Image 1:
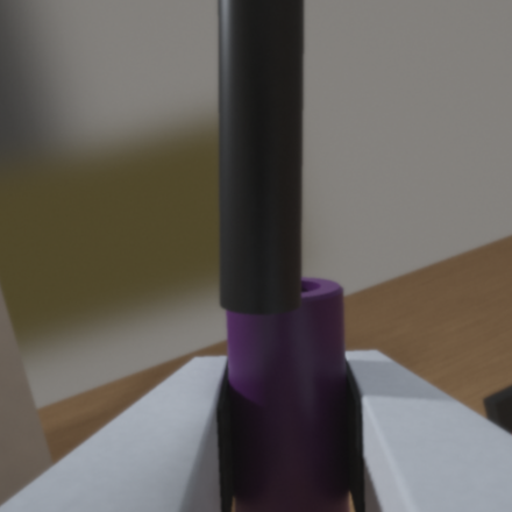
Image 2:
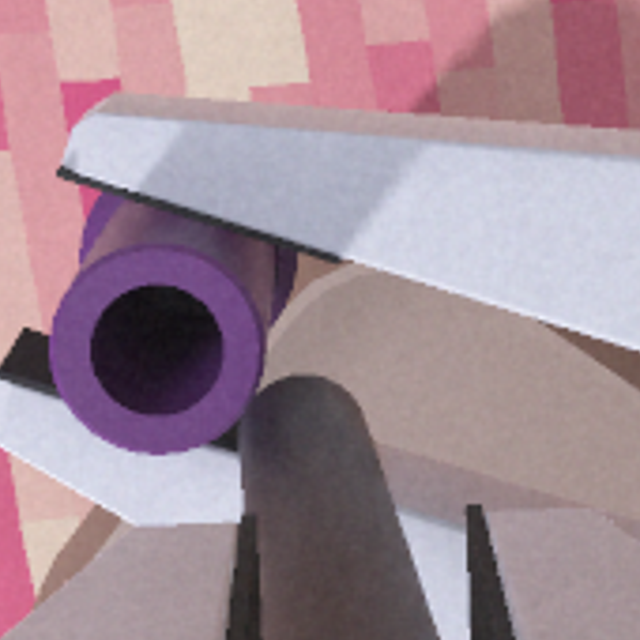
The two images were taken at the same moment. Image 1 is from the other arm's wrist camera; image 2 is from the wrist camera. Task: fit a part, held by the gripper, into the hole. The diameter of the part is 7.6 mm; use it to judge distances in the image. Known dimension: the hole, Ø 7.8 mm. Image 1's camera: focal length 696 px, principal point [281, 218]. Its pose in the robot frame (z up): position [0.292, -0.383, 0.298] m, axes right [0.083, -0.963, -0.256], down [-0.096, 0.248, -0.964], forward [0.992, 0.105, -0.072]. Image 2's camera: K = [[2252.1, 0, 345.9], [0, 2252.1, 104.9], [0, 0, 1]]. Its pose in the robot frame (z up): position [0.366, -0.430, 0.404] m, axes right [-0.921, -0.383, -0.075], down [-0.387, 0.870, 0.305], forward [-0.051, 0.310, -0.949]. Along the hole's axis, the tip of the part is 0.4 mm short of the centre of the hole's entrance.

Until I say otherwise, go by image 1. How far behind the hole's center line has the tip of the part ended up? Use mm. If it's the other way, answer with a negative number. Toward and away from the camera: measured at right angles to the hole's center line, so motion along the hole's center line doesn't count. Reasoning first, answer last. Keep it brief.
Image 1: tip at [260, 303], hole at [284, 286]
Image 2: tip at [303, 438], hole at [157, 350]
Let g be the gap along the axis, d the offset away from image 1's camera, and s the offset to the right in image 1
s ≈ -2.4 mm
In image 1 it looks -1.5 mm out along the axis: 0.98 g + 0.19 d = -1.5
In image 2 it looks 9.7 mm across the axis (right is positive): -1.0 d - 0.03 s = 9.7
Solving: g = 0.3 mm, d = -9.6 mm
So: -9.6

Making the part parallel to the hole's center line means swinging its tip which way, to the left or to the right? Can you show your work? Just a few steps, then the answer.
Tip at [260, 303]
20 mm back along its center line: [261, 83]
If it were straight, that would be at [251, 84]
The difference has a component of 9.4 px to the right
At about 11.23 px/mm, that's 9.4 / 11.23 = 0.8 mm
Its back end leans asin(0.8 / 20) = 2° that way, so its tip points to the left
So: right

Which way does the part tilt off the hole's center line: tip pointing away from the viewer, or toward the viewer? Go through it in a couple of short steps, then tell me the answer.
Tip at [260, 303]
20 mm back along its center line: [261, 83]
If it were straight, that would be at [251, 84]
The difference has a component of 1.0 px toward the viewer
At about 1.13 px/mm, that's 1.0 / 1.13 = 0.9 mm
Its back end leans asin(0.9 / 20) = 3° that way, so its tip points away from the viewer
So: away
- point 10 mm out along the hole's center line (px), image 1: [280, 192]
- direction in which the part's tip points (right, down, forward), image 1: [-0.01, 0.99, 0.14]
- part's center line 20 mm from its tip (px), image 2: [322, 529]
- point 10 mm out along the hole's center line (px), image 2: [143, 390]
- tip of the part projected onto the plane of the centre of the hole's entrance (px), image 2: [303, 436]
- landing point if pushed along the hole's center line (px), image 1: [260, 307]

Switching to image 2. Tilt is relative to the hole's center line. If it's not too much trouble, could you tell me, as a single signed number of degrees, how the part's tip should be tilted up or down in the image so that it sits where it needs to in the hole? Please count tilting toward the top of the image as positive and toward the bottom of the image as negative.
+2°

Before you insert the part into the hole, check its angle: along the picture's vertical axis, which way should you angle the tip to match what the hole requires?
Up
